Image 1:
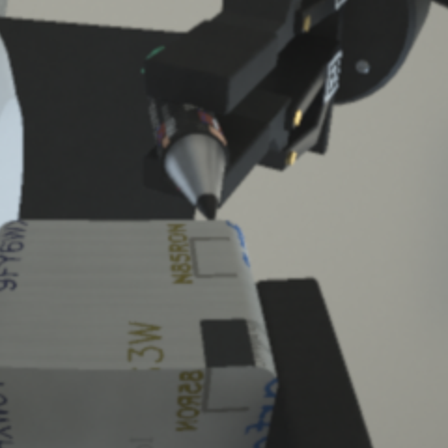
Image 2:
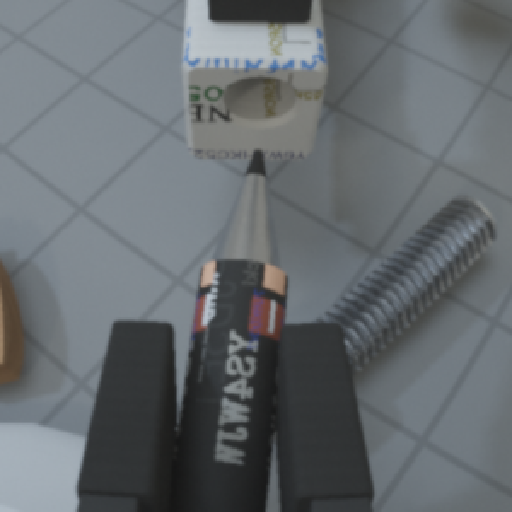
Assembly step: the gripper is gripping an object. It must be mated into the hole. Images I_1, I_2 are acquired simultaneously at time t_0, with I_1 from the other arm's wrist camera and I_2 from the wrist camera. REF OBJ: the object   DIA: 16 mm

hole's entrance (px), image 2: (259, 103)
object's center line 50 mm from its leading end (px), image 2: (229, 401)

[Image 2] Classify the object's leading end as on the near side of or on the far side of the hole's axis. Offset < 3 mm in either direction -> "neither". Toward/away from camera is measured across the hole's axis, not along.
near side
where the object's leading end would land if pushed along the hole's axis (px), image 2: (257, 69)
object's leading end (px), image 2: (258, 151)
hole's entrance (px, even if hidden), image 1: (153, 286)

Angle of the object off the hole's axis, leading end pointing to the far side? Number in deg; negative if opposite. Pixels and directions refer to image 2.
-1

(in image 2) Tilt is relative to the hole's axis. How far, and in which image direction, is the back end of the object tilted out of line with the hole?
6° to the left

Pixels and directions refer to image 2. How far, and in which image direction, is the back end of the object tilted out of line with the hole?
6° to the left
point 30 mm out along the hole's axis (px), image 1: (147, 191)
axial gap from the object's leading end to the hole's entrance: 21 mm
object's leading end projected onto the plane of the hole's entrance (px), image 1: (224, 289)
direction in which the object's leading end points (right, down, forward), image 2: [0.12, -0.80, 0.59]
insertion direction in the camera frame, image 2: [0.01, -0.79, 0.61]
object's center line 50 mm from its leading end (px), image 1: (184, 124)
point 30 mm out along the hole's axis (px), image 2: (261, 218)
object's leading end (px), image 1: (211, 219)

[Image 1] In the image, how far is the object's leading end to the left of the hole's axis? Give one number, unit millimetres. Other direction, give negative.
-12

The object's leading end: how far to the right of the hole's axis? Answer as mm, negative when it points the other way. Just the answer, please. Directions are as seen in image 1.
12
